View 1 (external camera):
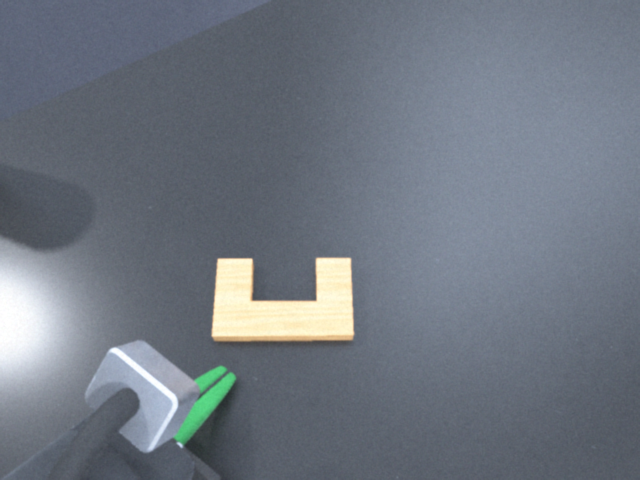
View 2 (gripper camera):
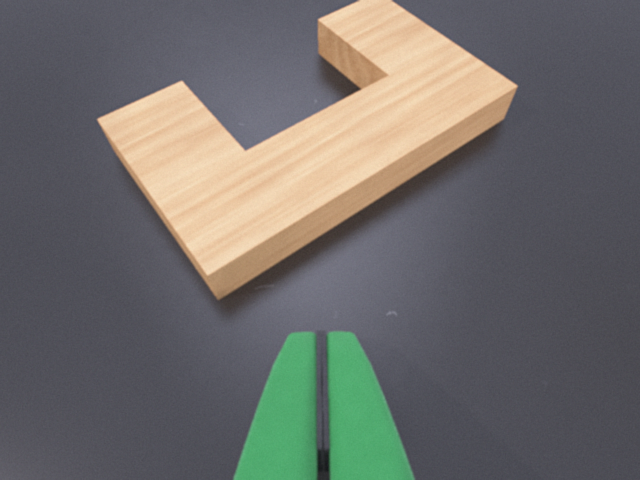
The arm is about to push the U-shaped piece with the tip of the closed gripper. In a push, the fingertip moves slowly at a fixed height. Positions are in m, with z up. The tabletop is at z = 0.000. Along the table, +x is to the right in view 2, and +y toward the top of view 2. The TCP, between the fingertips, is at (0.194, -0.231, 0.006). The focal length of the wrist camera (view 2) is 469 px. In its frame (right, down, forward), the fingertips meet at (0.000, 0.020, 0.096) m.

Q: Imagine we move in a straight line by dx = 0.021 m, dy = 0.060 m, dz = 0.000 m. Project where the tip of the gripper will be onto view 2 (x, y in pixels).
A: (397, 130)

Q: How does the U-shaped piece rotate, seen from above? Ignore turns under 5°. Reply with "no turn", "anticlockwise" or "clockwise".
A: anticlockwise
